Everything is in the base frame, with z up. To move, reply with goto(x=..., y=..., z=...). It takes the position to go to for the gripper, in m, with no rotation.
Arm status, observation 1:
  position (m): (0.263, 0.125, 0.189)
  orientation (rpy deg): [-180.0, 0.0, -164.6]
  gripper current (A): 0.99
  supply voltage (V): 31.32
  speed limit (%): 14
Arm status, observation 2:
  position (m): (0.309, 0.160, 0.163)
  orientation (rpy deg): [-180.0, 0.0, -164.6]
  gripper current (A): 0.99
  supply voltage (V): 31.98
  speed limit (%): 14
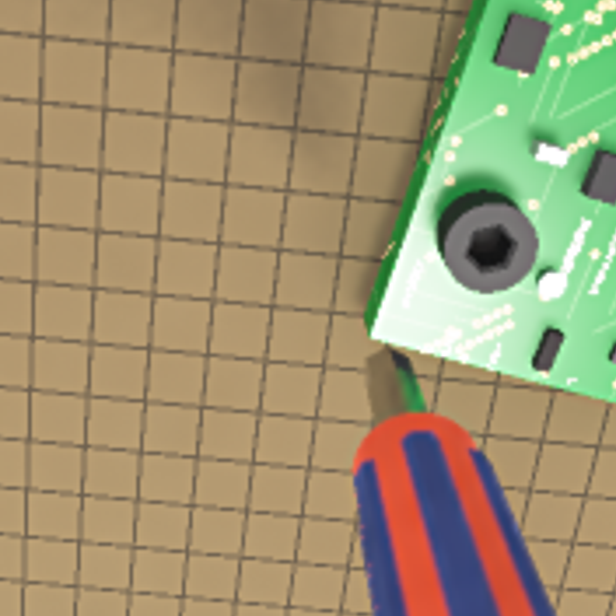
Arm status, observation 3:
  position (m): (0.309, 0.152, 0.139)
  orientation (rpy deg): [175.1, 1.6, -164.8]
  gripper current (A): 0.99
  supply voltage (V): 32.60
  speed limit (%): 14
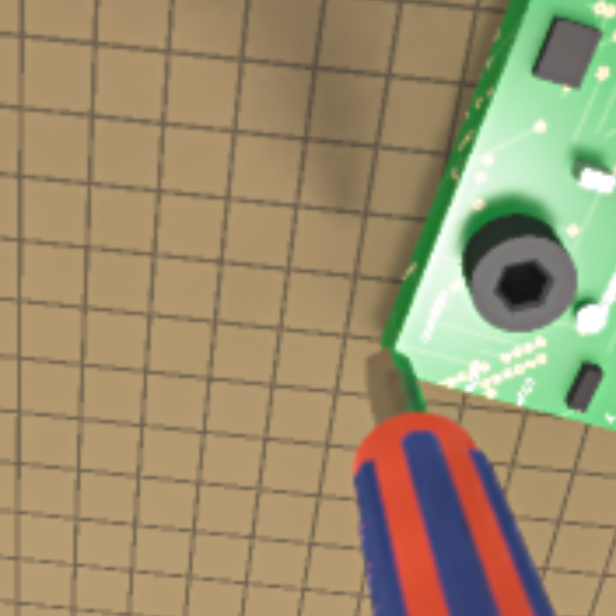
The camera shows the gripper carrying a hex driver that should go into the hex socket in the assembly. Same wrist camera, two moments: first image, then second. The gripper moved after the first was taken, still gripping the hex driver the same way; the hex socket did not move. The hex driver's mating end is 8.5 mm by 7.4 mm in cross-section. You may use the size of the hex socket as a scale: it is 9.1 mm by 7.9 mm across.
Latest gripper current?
0.99 A

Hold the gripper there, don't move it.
goto(x=0.309, y=0.152, z=0.139)
